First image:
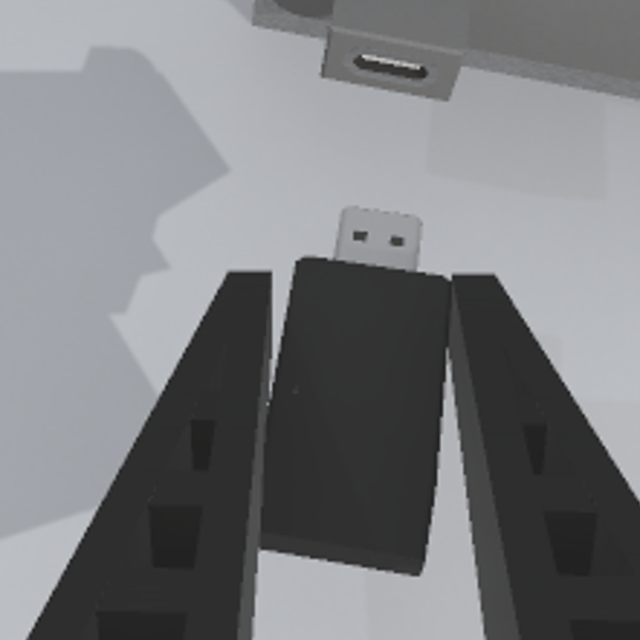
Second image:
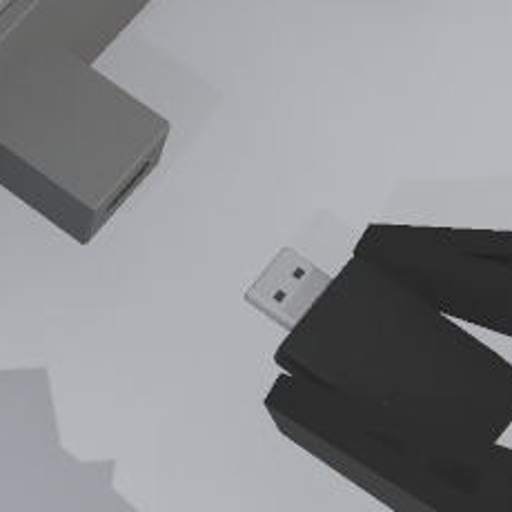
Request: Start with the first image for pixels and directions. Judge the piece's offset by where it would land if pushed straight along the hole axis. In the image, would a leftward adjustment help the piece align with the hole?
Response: Yes
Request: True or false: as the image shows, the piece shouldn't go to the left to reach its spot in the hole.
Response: False
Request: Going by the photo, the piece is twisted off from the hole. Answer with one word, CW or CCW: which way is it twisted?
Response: CCW
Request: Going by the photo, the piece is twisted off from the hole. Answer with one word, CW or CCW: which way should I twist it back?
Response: CW
